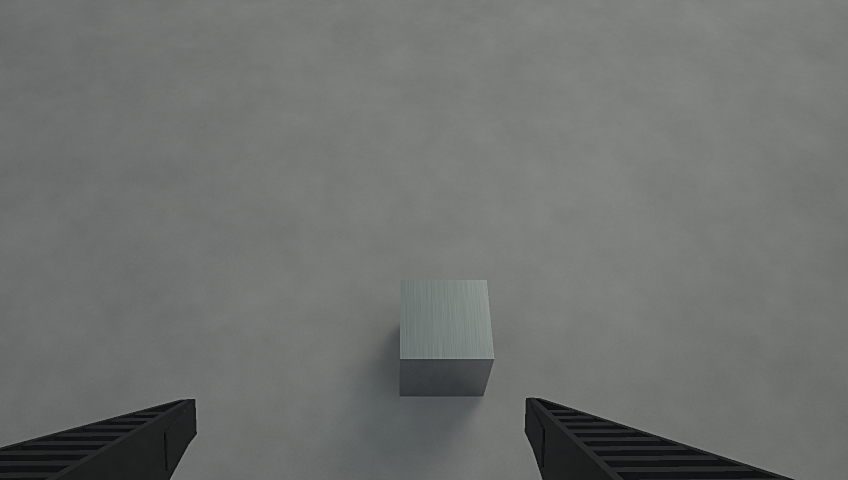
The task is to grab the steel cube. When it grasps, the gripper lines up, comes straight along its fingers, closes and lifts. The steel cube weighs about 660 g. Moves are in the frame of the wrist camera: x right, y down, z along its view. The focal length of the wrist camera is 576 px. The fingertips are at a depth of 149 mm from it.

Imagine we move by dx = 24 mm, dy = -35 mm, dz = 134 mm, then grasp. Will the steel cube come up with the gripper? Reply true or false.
false
